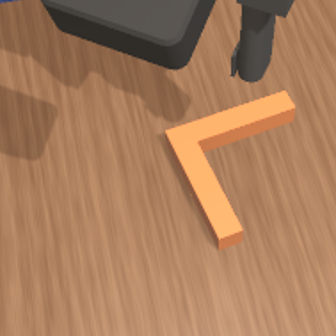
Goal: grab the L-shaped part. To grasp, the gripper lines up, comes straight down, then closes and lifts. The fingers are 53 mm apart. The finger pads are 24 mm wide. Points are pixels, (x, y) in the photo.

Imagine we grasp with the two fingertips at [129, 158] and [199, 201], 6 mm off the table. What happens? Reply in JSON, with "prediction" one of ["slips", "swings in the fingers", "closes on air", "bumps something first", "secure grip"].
{"prediction": "bumps something first"}
